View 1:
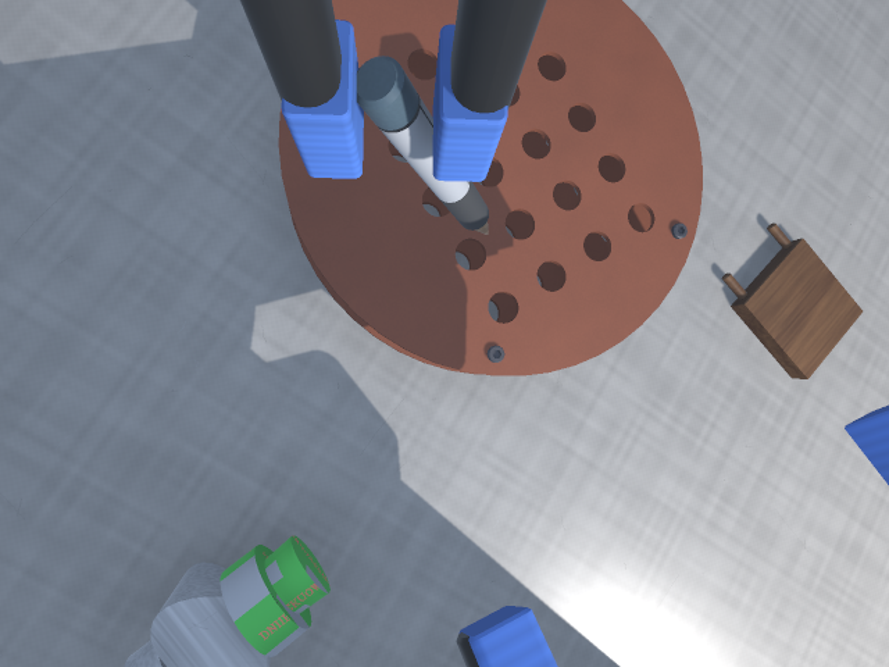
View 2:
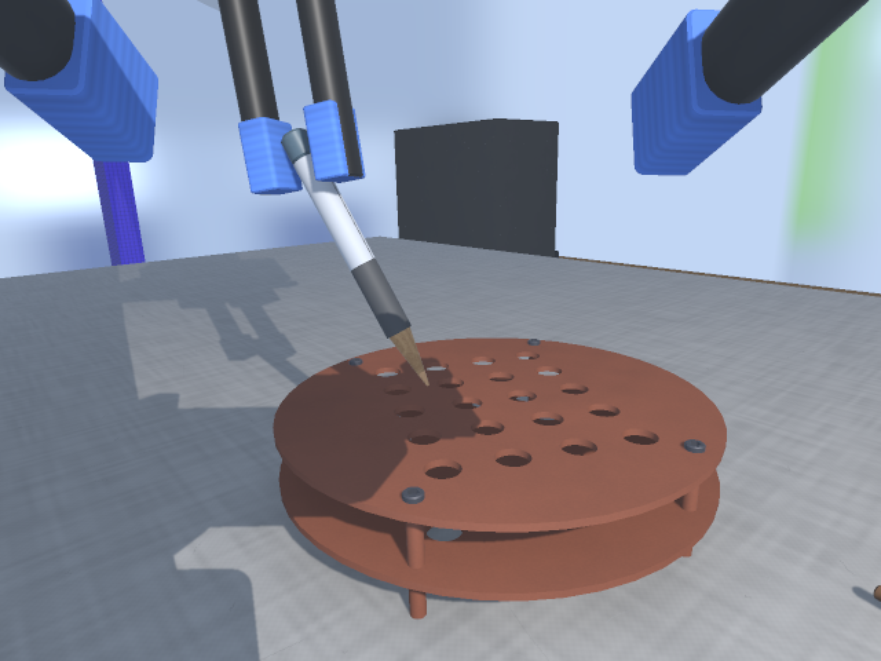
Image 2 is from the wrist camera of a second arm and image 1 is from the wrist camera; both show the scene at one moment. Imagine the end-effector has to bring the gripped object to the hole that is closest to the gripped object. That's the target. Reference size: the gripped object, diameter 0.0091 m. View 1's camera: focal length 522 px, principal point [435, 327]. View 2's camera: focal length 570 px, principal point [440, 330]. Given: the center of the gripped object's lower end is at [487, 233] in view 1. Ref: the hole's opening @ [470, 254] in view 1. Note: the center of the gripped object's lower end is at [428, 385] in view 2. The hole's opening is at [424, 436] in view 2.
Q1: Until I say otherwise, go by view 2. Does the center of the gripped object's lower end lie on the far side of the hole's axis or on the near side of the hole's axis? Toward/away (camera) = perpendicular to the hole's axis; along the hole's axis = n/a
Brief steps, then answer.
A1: View 2: leading end at [428, 385], hole at [424, 436]
View 1: leading end at [487, 233], hole at [470, 254]
Let g be the gap along the axis, d the offset away from view 2's camera, and s the offset to the right in view 2
s ≈ 1.9 mm
In view 2 it looks 16.7 mm out along the axis: 0.9 g + 0.44 d = 16.7
In view 1 it looks -2.3 mm across the axis (down is positive): -0.95 d + 0.32 s = -2.3
Solving: g = 17.1 mm, d = 3.1 mm
So: Far side
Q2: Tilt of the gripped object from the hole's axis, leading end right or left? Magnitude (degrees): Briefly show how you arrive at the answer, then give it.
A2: Leading end at [428, 385]
50 mm back along its center line: [355, 251]
If it were straight, that would be at [423, 233]
The difference has a component of 70.0 px left
At about 3.17 px/mm, that's 70.0 / 3.17 = 22.1 mm
Its tail end leans asin(22.1 / 50) = 26° that way, so its leading end points right
So: Right, 26°
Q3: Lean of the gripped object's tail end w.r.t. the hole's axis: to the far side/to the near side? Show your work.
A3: If it were straight, the gripped object would be seen about 69° from end-on
It's seen about 82° from end-on
Its tail end leans 82 - 69 = 13° to the far side, so its leading end points to the near side
So: Far side
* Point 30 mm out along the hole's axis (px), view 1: [497, 234]
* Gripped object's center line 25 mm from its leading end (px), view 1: [469, 209]
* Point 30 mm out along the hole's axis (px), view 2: [421, 351]
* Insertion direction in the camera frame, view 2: [0.02, 0.96, 0.27]
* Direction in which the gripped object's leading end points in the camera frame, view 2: [0.47, 0.88, 0.07]
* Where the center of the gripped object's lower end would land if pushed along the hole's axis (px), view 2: [429, 432]
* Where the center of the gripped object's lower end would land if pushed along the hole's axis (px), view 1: [472, 245]
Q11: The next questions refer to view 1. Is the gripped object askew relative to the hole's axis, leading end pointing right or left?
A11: Right
